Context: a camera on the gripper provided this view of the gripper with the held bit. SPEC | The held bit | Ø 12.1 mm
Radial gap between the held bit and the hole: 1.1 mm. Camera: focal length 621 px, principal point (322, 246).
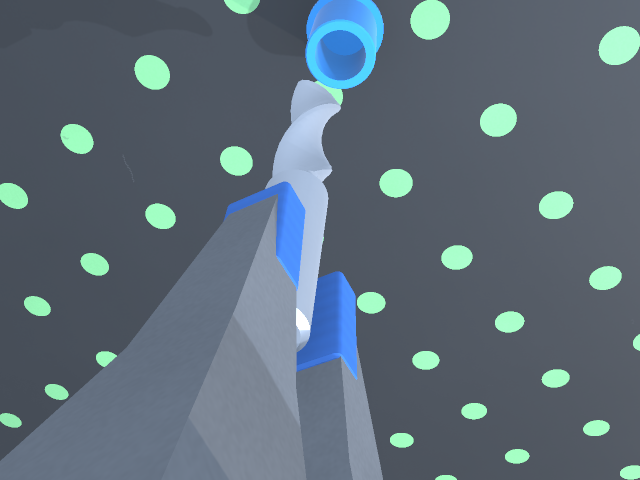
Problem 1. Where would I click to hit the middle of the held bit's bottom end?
(318, 96)
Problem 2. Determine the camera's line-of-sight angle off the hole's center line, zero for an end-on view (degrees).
19 degrees
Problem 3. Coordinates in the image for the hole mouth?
(340, 55)
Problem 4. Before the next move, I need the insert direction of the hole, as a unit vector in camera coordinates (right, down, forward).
[0.08, -0.59, 0.80]
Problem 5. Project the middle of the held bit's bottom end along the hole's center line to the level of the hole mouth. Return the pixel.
(325, 62)
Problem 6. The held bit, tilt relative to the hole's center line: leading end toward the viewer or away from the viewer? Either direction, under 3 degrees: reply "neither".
neither
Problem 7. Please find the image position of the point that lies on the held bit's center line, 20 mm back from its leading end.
(310, 132)
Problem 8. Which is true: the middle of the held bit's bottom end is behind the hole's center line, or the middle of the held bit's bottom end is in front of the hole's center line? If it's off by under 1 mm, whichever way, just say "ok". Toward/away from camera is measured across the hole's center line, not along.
Behind
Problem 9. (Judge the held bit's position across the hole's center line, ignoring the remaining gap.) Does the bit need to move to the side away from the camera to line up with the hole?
No
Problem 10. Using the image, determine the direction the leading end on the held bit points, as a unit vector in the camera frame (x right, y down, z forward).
[0.08, -0.60, 0.80]
